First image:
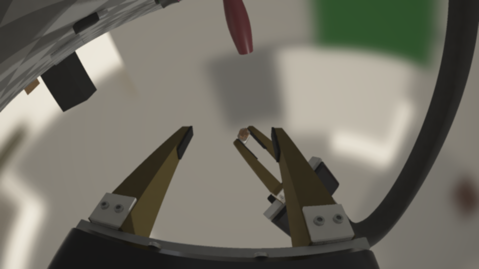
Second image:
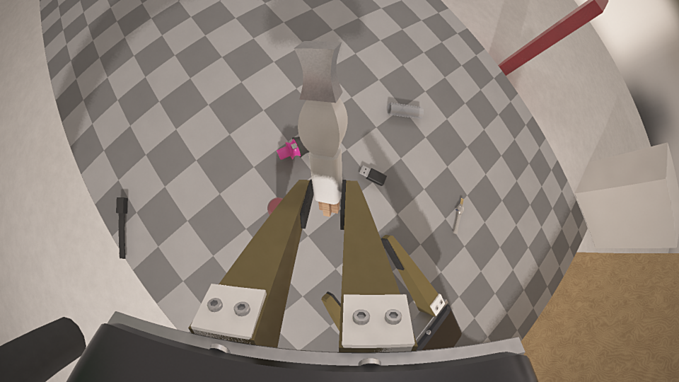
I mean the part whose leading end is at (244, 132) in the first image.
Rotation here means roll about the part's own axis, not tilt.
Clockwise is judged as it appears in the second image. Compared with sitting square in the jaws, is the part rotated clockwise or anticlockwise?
Clockwise
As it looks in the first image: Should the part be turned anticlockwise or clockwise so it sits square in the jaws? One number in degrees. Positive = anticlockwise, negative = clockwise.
-14
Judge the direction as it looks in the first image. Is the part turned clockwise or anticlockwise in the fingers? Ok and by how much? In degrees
Anticlockwise, 14°
